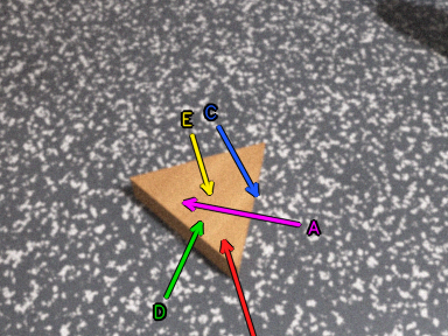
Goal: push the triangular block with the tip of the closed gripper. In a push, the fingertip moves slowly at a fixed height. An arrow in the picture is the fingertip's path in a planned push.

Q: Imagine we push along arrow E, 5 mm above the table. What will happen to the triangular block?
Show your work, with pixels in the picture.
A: The push goes from (192, 135) to (209, 193).
In the picture, it goes mostly down.
The center of mass is at (211, 201).
The push's line passes through the center of mass.
Pushing down, through the center of mass, slides it with almost no turn.
Answer: It slides along with almost no turn.
